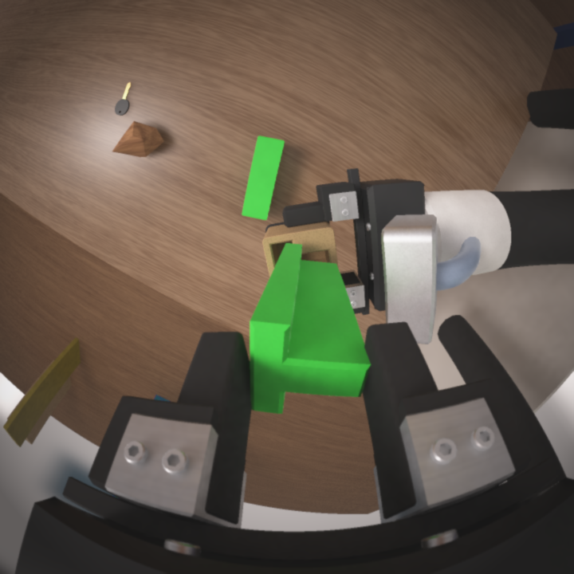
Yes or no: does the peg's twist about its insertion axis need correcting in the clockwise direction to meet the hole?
No
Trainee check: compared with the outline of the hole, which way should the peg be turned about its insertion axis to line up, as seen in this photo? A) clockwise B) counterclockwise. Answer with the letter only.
B
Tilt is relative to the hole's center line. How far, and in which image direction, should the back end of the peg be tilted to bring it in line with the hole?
3° to the right
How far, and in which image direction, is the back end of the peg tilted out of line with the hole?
3° to the left
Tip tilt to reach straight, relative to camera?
5° toward the camera.
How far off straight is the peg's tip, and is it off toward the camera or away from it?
5°, away from the camera
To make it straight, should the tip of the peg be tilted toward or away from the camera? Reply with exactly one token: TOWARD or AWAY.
TOWARD
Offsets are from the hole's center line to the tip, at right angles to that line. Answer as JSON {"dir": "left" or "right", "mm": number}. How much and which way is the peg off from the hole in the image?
{"dir": "right", "mm": 3.8}
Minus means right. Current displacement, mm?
-3.8 mm
